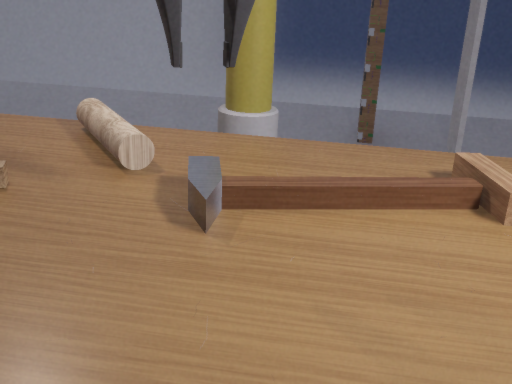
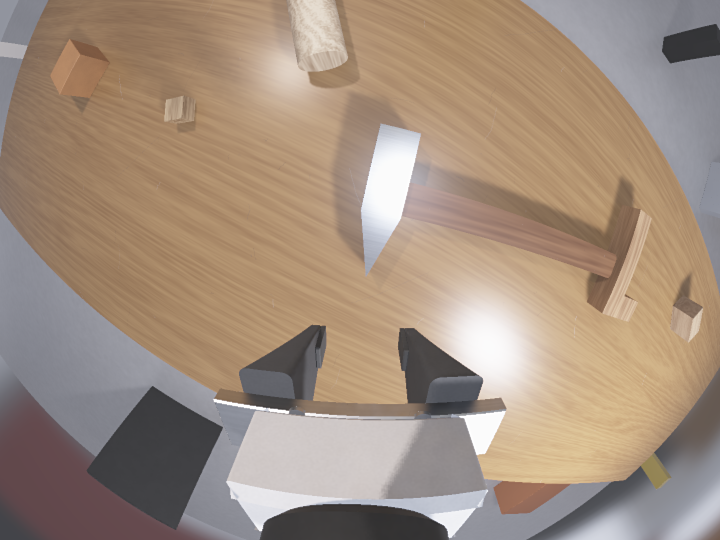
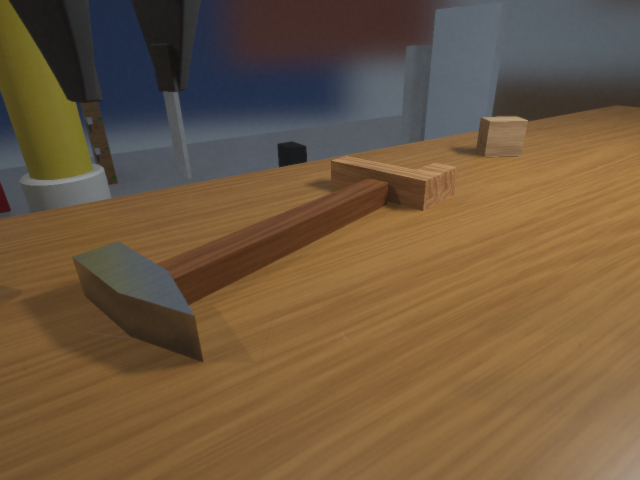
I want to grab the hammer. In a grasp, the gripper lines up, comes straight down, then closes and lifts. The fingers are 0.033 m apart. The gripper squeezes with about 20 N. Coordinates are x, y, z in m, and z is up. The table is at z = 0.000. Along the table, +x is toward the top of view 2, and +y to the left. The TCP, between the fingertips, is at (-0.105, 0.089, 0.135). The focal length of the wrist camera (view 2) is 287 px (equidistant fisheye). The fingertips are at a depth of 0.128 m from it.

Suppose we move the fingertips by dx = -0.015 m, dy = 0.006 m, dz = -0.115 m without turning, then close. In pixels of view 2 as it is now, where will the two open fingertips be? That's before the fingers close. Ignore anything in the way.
(338, 277) and (377, 278)

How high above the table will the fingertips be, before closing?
0.020 m

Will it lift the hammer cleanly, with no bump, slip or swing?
No

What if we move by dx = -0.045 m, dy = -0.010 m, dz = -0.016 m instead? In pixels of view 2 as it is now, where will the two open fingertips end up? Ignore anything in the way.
(352, 384) and (408, 385)

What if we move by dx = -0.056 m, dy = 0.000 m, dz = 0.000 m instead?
(332, 416) and (391, 418)

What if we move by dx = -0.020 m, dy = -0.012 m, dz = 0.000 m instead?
(353, 370) and (419, 370)

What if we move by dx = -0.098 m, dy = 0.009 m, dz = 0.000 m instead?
(322, 455) and (372, 457)
